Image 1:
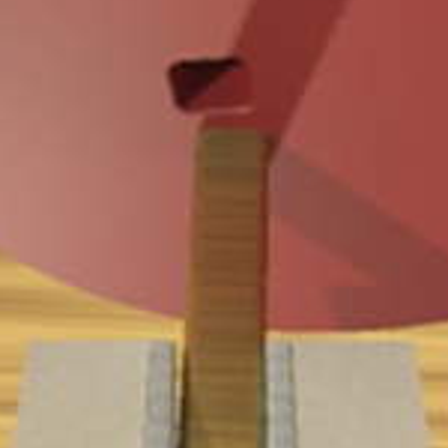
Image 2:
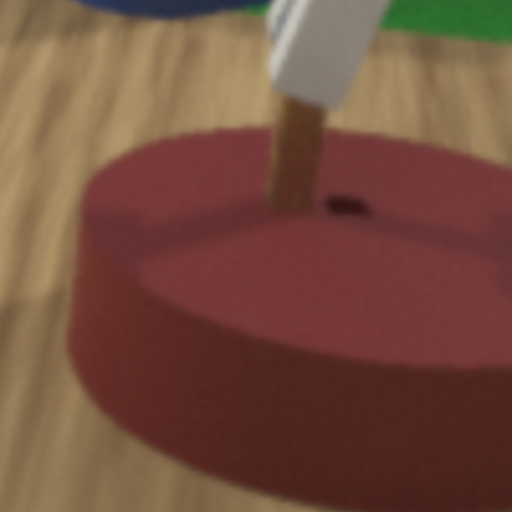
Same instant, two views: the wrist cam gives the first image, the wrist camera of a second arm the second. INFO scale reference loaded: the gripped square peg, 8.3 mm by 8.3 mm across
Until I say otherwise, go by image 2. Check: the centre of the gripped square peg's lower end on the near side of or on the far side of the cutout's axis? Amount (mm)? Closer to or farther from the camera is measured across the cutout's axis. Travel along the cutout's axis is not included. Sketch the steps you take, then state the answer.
Image 2: tip at [288, 202], cutout at [349, 205]
Image 1: tip at [232, 152], cutout at [211, 86]
Let g be the gap along the axis, d the offset away from image 2's camera, and s the offset to the right in image 2
s ≈ -10.9 mm
In image 2 it looks -1.2 mm out along the axis: 0.92 g + 0.38 d + 0.01 s = -1.2
In image 1 it looks 2.7 mm across the axis (right is positive): -1.0 d + 0.06 s = 2.7
Solving: g = 0.2 mm, d = -3.4 mm
So: 3.4 mm to the near side
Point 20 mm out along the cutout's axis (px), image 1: [203, 247]
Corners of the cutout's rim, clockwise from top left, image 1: [167, 63], [246, 58], [255, 109], [179, 114]
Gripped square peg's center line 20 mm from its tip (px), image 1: [226, 313]
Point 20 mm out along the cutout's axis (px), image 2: [366, 103]
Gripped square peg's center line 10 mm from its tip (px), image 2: [296, 151]
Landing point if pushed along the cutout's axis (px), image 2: [288, 203]
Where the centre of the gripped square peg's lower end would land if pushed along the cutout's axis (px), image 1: [232, 151]
